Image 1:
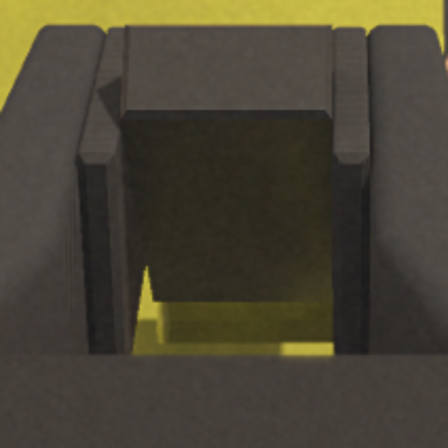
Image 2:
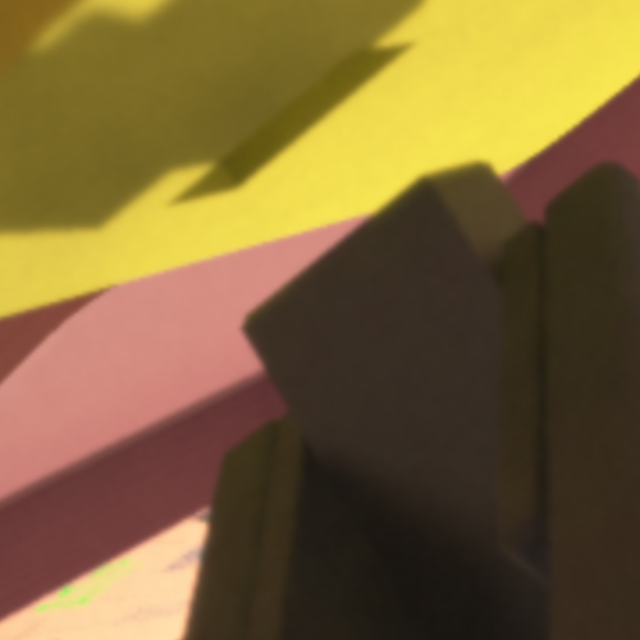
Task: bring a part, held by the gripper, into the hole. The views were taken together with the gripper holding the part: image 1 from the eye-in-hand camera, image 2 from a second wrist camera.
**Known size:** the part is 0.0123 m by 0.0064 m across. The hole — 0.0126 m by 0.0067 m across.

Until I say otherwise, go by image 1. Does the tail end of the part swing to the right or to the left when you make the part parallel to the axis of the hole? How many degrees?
right, 0.1°

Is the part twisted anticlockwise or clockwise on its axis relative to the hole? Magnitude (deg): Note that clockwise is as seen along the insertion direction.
0.0°

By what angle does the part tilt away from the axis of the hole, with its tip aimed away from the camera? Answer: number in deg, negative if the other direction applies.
0.0
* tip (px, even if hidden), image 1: (244, 262)
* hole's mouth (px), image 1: (246, 300)
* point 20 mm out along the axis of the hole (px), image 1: (235, 171)
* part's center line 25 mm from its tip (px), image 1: (228, 83)
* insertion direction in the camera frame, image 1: [0.00, 0.44, 0.90]
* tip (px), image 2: (361, 236)
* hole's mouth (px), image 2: (292, 123)
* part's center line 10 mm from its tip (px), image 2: (478, 424)
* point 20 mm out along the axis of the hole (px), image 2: (523, 495)
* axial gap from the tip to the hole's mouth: 0.0063 m
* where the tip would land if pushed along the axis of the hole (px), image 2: (291, 124)
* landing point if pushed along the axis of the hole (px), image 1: (247, 299)
